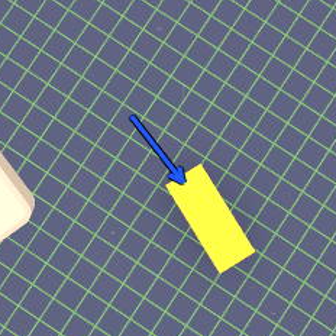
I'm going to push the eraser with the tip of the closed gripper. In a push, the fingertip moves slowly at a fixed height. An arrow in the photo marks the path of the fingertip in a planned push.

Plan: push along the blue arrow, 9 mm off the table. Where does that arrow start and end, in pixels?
From (132, 117) to (182, 181)

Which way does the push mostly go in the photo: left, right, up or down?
down

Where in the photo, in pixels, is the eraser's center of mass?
(209, 218)

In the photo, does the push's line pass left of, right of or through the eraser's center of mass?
Through it

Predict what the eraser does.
It slides along with almost no turn.
